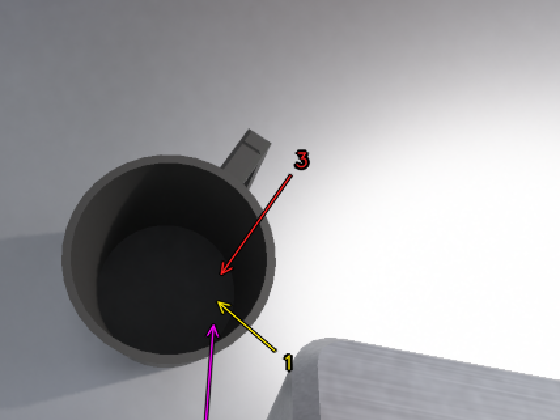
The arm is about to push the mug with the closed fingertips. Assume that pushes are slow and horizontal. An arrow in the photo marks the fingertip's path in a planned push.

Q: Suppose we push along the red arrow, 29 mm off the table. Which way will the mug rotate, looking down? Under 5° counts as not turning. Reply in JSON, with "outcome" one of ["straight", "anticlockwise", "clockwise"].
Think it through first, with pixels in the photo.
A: The push goes from (290, 175) to (221, 273).
In the photo, it goes mostly down.
The center of mass is at (173, 270).
The push's line passes right of the center of mass.
Pushing down, right of the center of mass, turns it clockwise.
Answer: {"outcome": "clockwise"}
